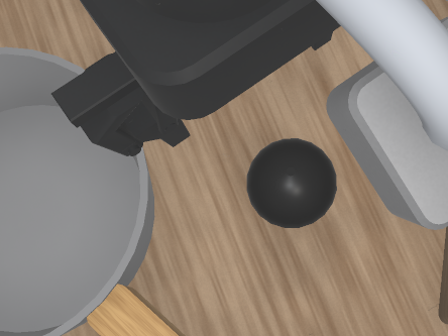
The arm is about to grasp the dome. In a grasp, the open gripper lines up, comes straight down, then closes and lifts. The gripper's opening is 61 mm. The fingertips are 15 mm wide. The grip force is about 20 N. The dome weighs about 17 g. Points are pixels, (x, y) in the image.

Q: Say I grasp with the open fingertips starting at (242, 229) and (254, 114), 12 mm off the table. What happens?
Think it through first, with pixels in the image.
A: Way in: clear.
The fingers overlap it by 7 mm from their tips.
They meet a corner or a slope.
That's too steep for friction to hold.
Answer: It slips out as the fingers close.
